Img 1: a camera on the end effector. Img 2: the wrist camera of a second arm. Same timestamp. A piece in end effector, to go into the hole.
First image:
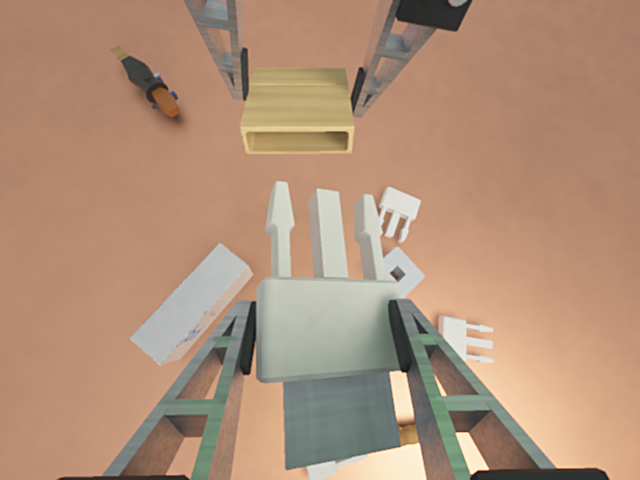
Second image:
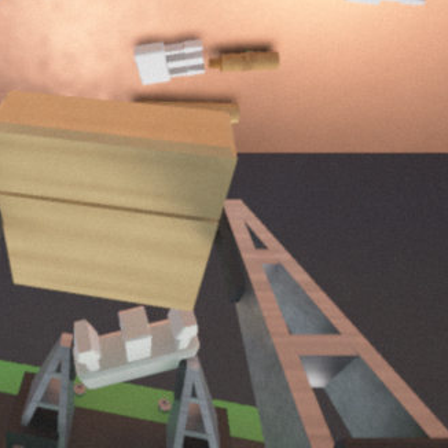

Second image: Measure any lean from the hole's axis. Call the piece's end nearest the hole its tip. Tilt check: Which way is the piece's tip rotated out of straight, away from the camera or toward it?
The tip is rotated 14° toward the camera.
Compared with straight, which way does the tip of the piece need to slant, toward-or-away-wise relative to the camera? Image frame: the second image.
Away from the camera
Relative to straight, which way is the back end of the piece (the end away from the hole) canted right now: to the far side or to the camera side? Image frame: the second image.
Far side
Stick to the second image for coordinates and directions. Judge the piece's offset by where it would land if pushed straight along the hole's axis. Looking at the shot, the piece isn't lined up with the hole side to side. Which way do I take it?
Left
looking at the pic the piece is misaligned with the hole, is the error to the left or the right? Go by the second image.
to the right
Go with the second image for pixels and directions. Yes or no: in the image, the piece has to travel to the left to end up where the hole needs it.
Yes
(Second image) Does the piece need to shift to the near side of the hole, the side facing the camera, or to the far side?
near
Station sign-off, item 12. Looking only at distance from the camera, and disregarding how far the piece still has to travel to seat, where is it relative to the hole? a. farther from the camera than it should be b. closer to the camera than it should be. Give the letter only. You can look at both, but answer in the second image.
a
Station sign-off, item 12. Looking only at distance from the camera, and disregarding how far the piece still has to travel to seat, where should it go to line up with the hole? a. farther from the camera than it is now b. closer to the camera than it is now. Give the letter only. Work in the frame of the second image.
b
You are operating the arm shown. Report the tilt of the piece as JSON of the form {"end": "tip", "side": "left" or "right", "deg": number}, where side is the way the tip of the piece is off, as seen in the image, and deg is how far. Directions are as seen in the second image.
{"end": "tip", "side": "left", "deg": 4}
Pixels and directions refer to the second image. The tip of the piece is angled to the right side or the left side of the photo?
It is angled to the left side.
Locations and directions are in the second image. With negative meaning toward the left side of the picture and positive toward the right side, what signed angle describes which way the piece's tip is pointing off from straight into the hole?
-4°
